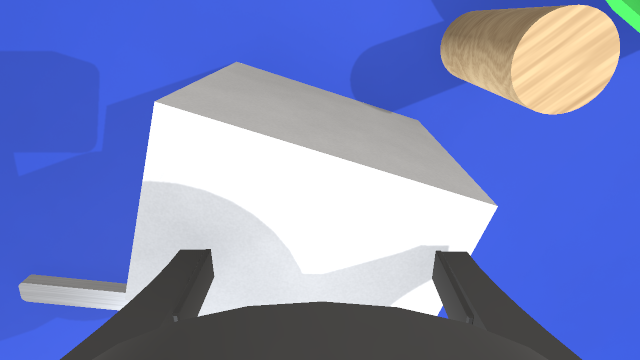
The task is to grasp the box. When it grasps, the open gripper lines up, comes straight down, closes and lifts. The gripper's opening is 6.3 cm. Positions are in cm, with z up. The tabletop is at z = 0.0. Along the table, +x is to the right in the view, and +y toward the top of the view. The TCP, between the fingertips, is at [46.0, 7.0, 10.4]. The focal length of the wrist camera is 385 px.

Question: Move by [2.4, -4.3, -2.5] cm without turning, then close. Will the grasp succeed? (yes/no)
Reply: no

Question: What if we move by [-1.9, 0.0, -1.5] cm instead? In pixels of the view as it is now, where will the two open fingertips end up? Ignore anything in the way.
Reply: [166, 235] and [362, 237]
